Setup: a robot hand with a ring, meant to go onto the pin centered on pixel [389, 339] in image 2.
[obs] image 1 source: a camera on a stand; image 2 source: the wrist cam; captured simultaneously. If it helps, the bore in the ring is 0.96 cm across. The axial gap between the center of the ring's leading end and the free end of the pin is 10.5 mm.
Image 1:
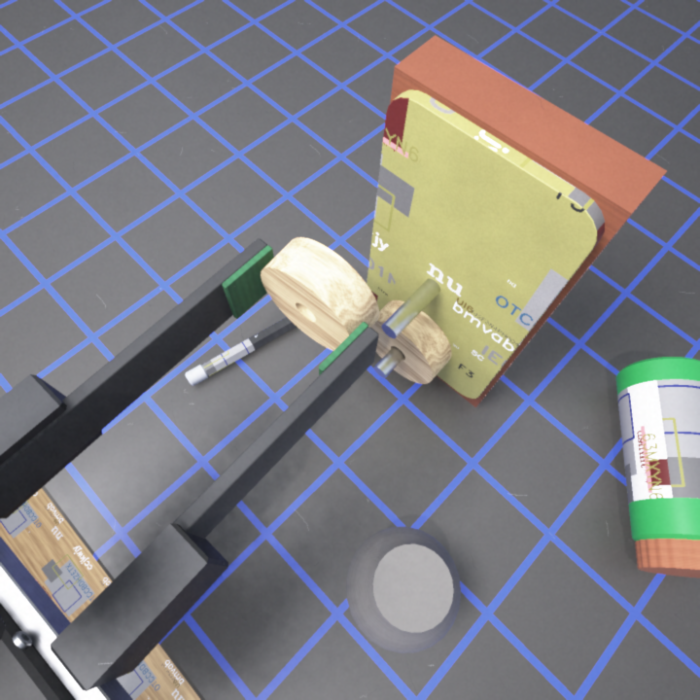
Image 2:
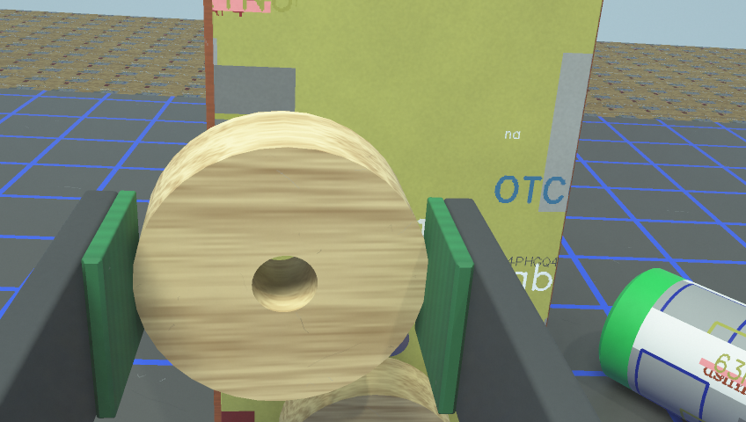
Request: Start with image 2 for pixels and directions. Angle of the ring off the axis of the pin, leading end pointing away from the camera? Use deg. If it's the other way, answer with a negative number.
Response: -3

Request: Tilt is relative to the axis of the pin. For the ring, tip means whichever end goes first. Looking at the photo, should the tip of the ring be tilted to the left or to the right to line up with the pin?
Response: To the right.

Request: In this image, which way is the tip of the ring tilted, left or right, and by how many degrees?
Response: Left, 3 degrees

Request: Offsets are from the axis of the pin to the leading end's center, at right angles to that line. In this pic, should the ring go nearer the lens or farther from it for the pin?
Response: Farther

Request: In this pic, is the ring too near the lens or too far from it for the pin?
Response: Too near
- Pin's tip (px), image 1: (388, 331)
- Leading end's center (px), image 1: (333, 282)
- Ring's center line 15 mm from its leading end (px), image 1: (307, 310)
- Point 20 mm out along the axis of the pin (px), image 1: (356, 364)
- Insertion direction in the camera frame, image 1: [0.67, -0.67, 0.33]
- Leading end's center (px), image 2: (280, 234)
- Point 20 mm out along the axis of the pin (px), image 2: (403, 404)
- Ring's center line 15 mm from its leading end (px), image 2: (284, 281)
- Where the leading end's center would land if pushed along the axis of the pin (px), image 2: (280, 209)
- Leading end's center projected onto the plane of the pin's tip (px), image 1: (352, 264)
